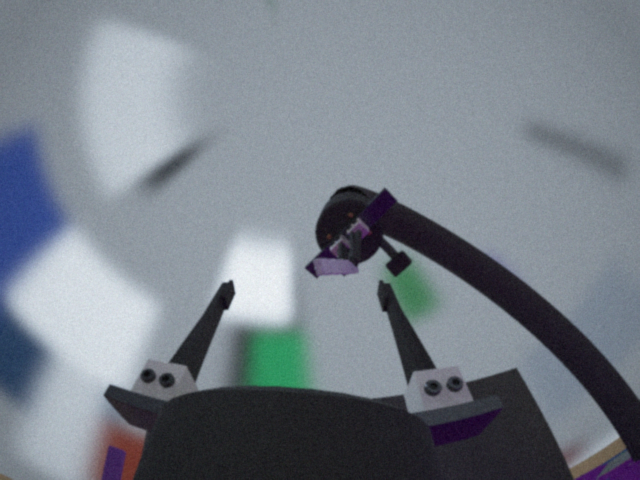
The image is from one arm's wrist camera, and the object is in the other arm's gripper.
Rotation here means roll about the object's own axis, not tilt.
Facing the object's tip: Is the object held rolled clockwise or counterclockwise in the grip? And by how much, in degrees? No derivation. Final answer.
22° clockwise
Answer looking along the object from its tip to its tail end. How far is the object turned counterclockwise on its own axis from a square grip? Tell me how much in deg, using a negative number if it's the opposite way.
-22
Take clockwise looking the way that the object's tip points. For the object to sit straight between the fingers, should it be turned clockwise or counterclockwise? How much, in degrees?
22° clockwise
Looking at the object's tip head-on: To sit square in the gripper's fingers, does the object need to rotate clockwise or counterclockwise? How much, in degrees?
22° counterclockwise
